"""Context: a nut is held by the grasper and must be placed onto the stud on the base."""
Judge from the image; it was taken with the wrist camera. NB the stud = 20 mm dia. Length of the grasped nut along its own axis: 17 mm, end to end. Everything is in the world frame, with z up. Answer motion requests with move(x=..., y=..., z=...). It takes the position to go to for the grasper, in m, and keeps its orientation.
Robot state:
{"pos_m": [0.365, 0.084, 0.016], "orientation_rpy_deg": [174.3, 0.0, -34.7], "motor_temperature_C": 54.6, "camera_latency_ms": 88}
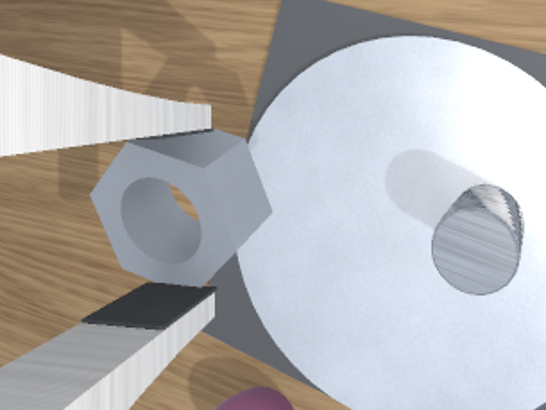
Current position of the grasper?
[0.365, 0.084, 0.016]
